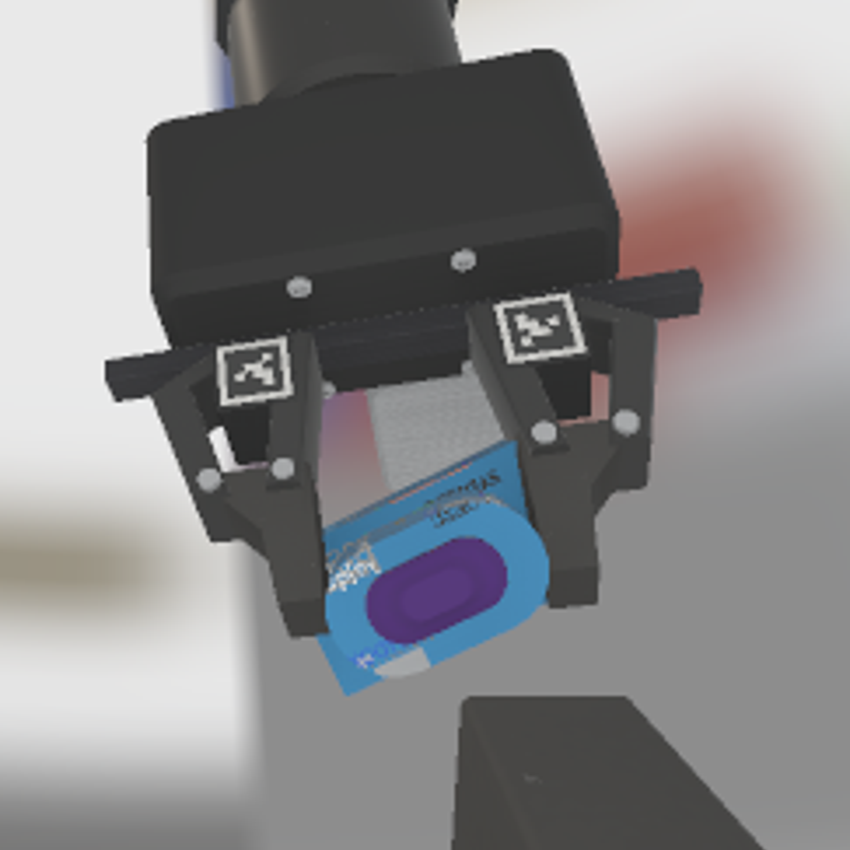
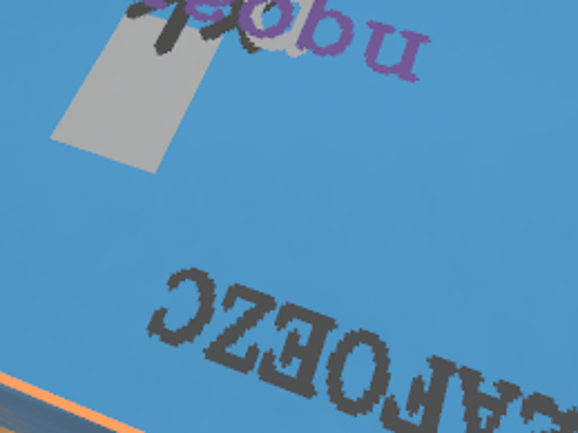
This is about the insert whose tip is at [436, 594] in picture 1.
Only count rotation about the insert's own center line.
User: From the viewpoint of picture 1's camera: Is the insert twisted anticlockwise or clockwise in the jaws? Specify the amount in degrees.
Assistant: 19° anticlockwise
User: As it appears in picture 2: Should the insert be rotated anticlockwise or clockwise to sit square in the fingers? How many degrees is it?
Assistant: 19° anticlockwise
